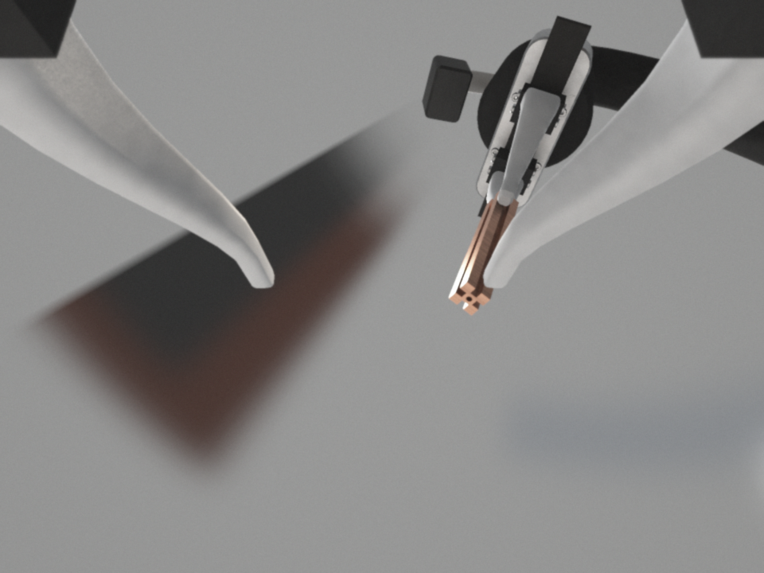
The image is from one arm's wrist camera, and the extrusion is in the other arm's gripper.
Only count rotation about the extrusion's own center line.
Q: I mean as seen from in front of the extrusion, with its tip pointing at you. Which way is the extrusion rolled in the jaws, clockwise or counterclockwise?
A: clockwise
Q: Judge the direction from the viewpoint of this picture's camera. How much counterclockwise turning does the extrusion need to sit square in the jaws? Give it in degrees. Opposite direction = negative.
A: 20
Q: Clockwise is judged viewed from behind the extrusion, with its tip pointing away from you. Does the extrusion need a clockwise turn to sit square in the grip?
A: yes
